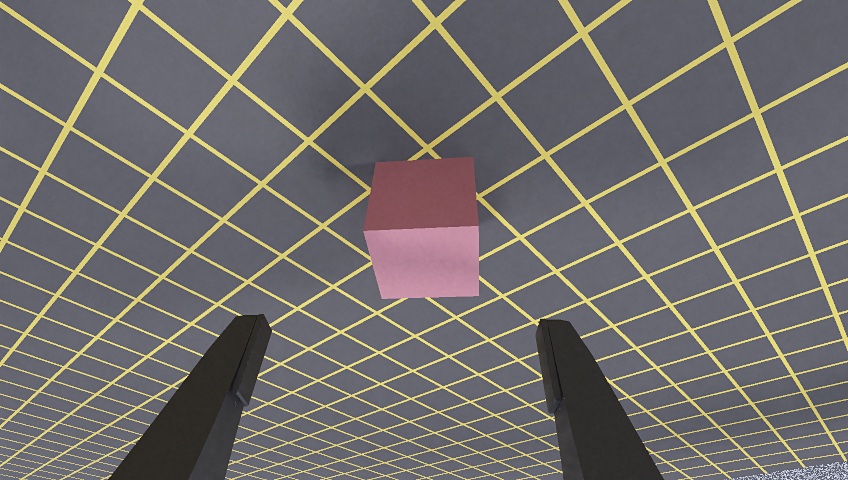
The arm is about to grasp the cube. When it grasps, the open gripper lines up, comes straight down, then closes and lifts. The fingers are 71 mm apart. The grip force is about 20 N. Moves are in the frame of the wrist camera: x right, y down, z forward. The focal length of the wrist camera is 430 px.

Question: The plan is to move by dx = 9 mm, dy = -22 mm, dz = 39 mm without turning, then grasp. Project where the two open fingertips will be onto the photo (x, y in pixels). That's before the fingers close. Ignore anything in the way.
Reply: (332, 238) and (533, 240)

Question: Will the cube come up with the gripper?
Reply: Yes.

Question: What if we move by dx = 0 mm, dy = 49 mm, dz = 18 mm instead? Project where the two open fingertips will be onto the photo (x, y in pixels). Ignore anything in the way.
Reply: (289, 470) and (521, 476)

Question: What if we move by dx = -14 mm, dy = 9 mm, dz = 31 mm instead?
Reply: (259, 331) and (469, 334)
